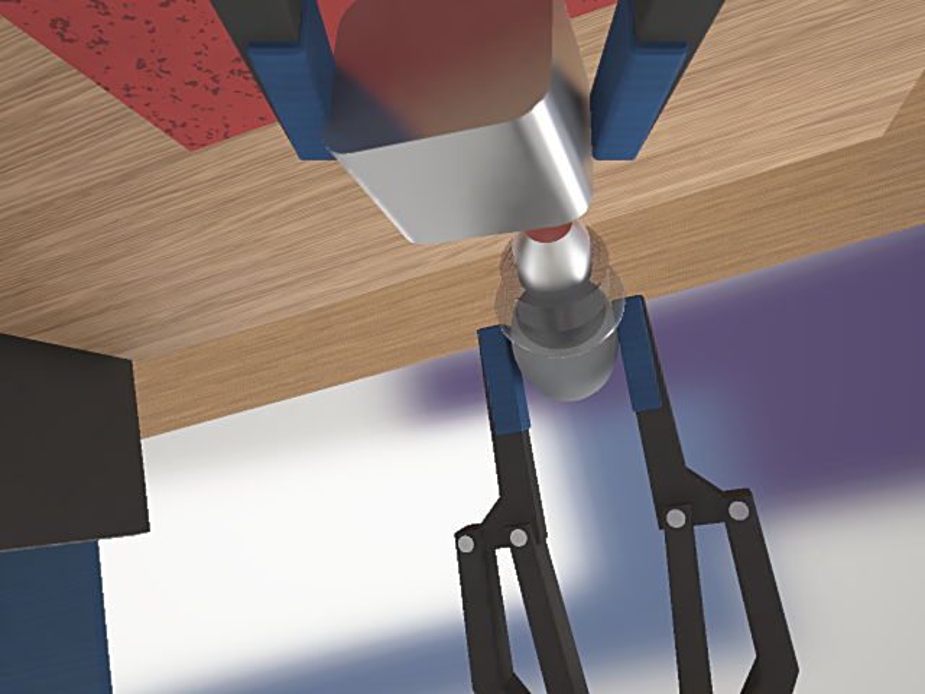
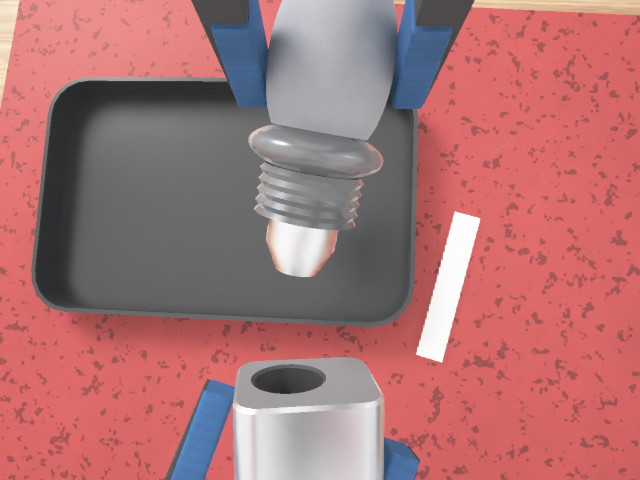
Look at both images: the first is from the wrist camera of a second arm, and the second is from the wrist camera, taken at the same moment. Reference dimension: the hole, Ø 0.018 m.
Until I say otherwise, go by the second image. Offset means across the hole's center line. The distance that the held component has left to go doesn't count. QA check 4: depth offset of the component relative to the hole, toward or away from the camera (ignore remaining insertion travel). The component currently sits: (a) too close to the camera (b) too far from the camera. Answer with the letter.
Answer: b

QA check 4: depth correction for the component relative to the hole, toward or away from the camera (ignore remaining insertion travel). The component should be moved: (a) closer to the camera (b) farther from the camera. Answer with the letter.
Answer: a

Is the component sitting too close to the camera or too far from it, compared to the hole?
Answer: Too far

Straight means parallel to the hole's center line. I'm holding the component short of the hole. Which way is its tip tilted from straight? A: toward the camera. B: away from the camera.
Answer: B

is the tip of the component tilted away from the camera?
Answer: yes

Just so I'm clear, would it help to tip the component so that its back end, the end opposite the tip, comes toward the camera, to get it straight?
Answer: No

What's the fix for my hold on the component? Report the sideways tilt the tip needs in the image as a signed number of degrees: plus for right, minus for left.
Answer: 10°

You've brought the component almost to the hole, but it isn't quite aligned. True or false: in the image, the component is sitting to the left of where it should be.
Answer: False

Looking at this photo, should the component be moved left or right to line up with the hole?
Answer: It should be moved left.
